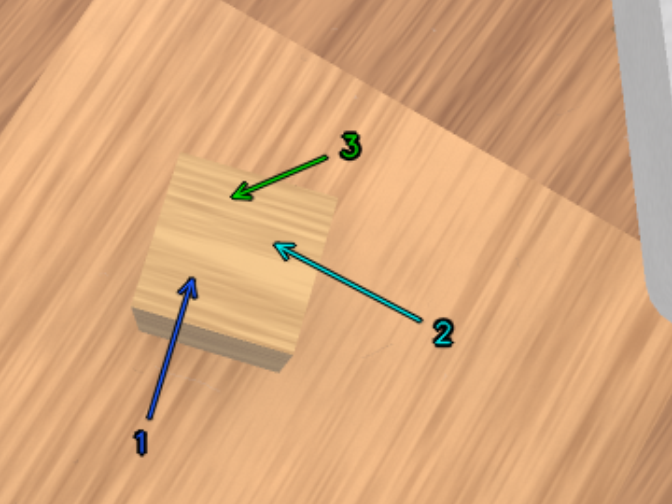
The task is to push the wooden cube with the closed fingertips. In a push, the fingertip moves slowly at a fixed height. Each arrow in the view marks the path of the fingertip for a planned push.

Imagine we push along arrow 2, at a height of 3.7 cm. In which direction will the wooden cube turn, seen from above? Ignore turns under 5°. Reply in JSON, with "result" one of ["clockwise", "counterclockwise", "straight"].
{"result": "counterclockwise"}
